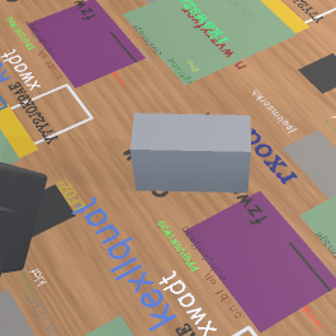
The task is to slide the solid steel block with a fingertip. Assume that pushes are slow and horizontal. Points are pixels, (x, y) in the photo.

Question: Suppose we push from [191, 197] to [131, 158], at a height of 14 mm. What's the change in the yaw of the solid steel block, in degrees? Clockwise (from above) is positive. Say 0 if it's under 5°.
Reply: 25

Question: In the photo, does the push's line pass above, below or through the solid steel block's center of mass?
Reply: Below it

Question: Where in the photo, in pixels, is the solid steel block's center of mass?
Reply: [192, 153]

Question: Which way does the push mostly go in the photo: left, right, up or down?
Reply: left
